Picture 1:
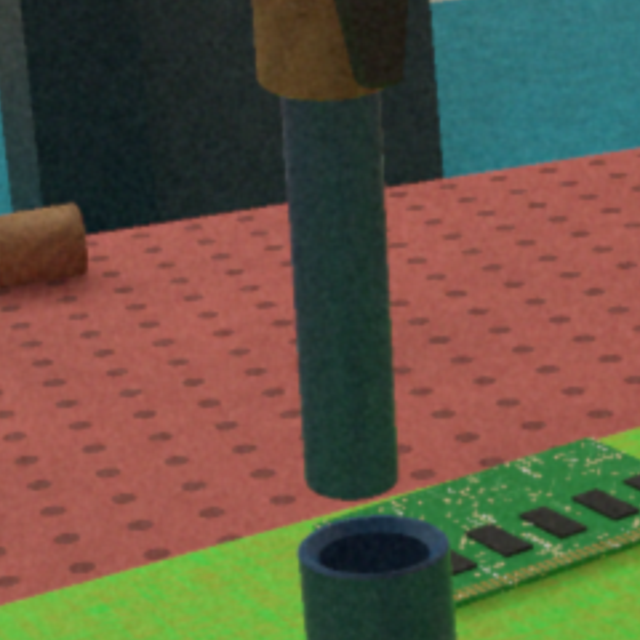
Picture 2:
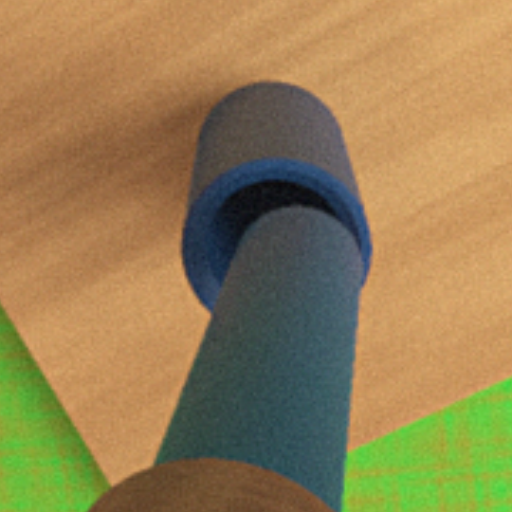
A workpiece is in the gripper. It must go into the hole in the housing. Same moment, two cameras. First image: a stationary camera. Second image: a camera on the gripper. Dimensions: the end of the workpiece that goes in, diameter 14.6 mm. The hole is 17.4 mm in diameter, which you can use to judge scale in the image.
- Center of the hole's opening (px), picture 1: [373, 544]
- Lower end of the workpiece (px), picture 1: [351, 477]
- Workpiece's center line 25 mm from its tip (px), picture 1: [343, 330]
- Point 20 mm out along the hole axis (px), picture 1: [362, 423]
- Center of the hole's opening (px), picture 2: [275, 250]
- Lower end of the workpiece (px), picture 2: [298, 267]
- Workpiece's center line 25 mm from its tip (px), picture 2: [277, 354]
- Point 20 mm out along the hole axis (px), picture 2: [279, 312]
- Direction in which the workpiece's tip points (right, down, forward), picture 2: [0.19, -0.20, 0.96]
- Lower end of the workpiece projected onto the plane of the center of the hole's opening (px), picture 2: [295, 238]
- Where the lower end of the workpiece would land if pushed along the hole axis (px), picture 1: [357, 541]
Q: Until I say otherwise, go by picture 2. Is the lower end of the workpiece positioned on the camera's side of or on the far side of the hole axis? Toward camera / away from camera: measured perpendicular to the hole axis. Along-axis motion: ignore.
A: Camera's side
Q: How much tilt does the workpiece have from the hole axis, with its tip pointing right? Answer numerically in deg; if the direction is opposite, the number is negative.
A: 6
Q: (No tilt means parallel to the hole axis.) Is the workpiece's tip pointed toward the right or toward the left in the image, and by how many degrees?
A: Toward the right, 6°
